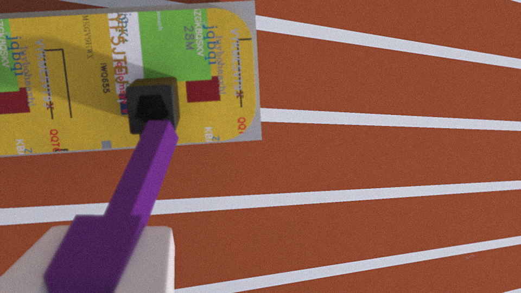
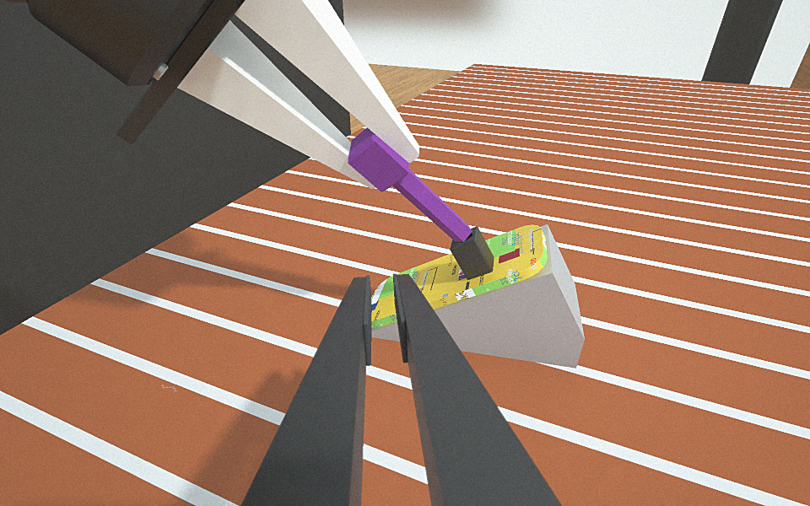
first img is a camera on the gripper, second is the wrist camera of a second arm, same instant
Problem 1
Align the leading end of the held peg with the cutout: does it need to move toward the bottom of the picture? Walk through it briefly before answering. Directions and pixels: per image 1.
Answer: Leading end at (161, 133), cutout at (151, 109)
Gap along the axis ≈ 4.3 mm
Pushed straight in, it lands at (162, 130)
Its miss has a component of 20.3 px toward the bottom of the picture
Scale that way ≈ 3.58 px/mm
Offset = 20.3 / 3.58 = 5.7 mm
Answer: No
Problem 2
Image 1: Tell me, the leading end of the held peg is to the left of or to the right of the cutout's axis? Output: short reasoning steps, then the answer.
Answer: Leading end at (161, 133), cutout at (151, 109)
Gap along the axis ≈ 4.3 mm
Pushed straight in, it lands at (162, 130)
Its miss has a component of 10.6 px right
Scale that way ≈ 3.68 px/mm
Offset = 10.6 / 3.68 = 2.9 mm
Answer: Right
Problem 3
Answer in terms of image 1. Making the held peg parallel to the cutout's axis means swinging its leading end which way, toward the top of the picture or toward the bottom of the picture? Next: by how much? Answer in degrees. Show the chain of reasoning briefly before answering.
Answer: Leading end at (161, 133)
50 mm back along its center line: (105, 264)
If it were straight, that would be at (136, 190)
The difference has a component of 78.7 px toward the bottom of the picture
At about 4.94 px/mm, that's 78.7 / 4.94 = 15.9 mm
Its back end leans asin(15.9 / 50) = 19° that way, so its leading end points toward the top of the picture
Answer: Down, 19°
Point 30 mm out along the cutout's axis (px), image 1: (136, 133)
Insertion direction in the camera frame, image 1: [-0.07, -0.23, 0.97]
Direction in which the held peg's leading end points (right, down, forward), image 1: [0.07, -0.53, 0.85]
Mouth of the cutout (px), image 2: (463, 237)
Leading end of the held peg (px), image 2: (463, 233)
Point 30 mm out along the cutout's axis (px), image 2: (431, 180)
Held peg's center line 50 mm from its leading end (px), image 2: (382, 160)
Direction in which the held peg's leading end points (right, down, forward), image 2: [0.66, 0.52, 0.54]
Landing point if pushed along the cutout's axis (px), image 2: (467, 241)
